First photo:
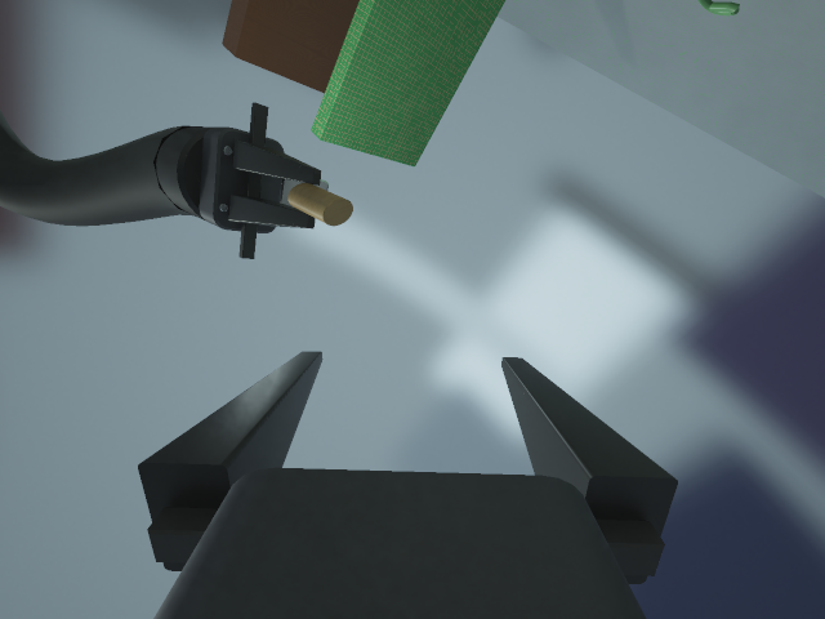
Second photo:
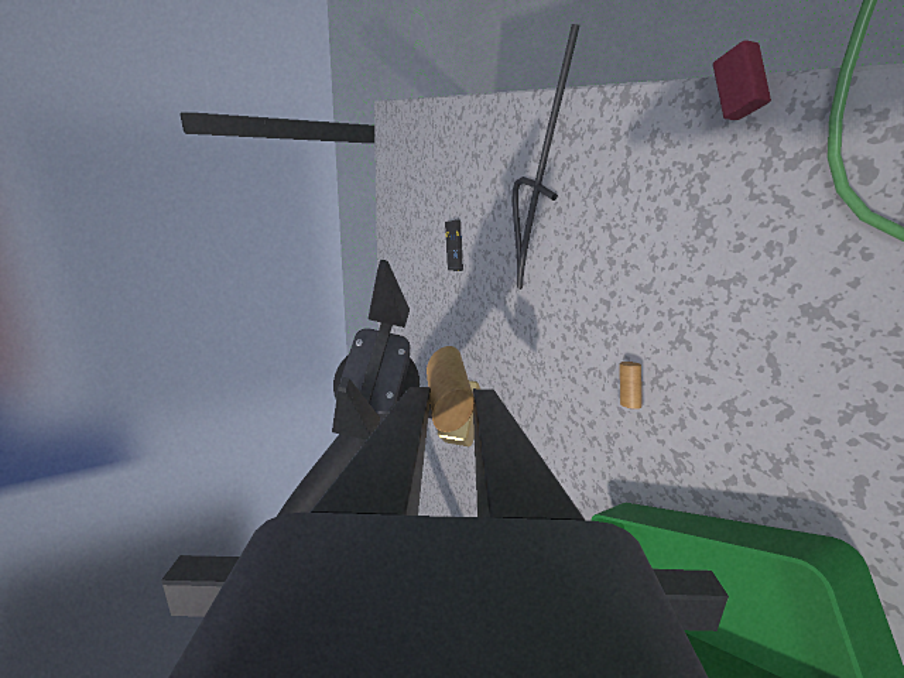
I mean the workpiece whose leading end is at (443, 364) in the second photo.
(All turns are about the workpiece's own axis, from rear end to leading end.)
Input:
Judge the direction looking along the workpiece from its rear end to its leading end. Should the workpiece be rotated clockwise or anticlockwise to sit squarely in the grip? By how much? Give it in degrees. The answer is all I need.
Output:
26° anticlockwise

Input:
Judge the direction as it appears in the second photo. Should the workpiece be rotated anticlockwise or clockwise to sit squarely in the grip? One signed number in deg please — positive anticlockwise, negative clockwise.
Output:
26

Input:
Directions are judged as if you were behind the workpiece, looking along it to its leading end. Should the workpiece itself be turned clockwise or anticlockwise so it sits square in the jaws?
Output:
Anticlockwise

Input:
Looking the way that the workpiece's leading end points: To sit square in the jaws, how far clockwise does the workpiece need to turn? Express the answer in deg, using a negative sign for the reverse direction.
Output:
-26
